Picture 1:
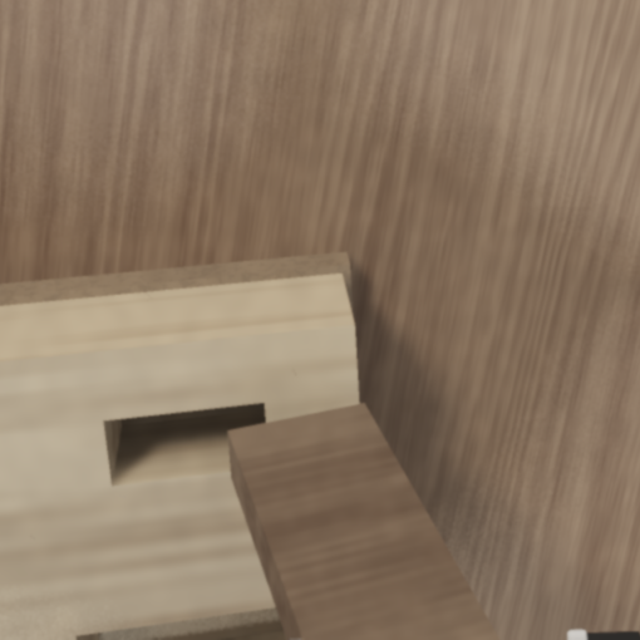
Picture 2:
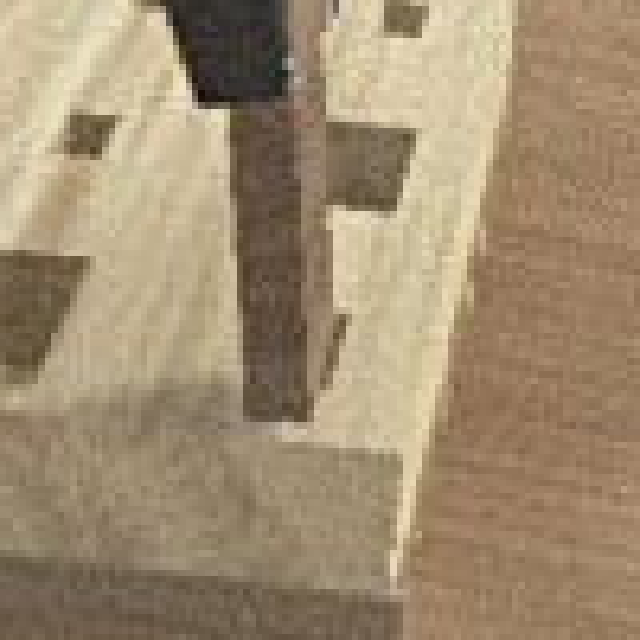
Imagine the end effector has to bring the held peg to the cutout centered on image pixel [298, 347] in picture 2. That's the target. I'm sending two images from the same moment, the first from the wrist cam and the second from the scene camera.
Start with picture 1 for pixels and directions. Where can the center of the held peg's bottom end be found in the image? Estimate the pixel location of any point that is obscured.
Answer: (298, 439)

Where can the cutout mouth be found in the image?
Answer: (188, 444)

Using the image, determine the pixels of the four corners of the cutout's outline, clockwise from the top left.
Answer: (103, 420), (264, 402), (269, 466), (111, 486)

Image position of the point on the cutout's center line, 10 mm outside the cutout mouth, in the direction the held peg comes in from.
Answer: (185, 484)

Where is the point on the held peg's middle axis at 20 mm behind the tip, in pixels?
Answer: (339, 531)

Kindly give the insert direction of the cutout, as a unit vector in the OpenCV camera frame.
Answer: [-0.18, -0.29, 0.94]

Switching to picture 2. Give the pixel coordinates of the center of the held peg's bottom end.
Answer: (290, 373)

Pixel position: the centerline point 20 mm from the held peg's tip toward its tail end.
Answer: (283, 228)

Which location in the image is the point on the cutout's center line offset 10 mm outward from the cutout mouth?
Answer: (303, 270)

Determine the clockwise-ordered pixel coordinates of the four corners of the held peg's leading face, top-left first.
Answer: (272, 323), (335, 326), (310, 425), (245, 421)

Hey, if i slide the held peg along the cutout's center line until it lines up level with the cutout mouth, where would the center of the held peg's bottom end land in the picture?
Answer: (288, 404)

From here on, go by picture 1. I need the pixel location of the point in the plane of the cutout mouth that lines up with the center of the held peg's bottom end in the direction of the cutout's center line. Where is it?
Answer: (296, 425)

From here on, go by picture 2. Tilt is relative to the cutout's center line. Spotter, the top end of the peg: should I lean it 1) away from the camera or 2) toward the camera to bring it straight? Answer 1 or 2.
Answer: 1

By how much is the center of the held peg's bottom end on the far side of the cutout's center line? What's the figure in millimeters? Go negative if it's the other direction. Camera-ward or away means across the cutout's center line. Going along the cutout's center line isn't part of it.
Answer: -14.8

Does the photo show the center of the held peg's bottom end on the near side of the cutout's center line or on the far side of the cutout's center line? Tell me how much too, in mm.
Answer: 14.8 mm to the near side

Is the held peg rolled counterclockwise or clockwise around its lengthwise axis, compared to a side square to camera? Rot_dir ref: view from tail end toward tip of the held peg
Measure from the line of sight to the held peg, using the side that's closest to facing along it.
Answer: Clockwise

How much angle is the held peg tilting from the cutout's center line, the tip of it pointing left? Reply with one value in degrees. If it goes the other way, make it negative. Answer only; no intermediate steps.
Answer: -5

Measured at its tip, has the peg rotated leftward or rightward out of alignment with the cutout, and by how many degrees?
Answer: Rightward, 5°
